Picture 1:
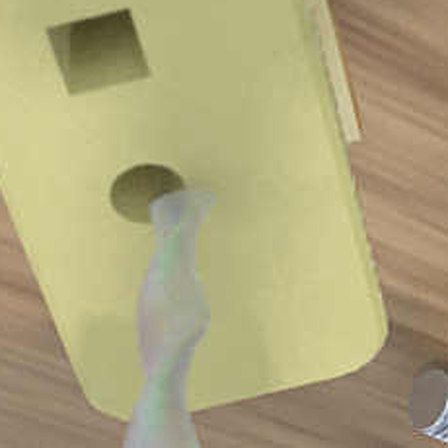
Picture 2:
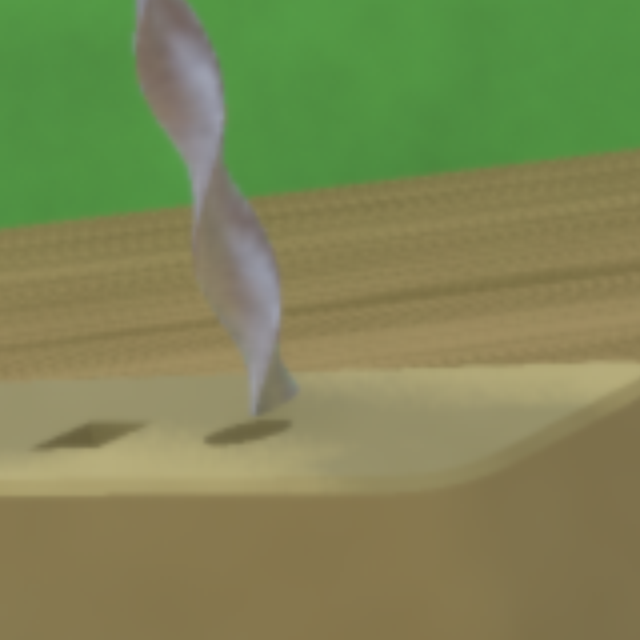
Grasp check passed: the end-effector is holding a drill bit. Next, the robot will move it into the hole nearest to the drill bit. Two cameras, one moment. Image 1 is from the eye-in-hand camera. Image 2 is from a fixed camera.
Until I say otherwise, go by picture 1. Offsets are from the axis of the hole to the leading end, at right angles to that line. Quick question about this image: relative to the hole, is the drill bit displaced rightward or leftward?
It's displaced rightward.

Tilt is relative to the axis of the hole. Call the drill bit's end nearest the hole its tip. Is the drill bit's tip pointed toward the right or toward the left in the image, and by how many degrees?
Toward the right, 6°
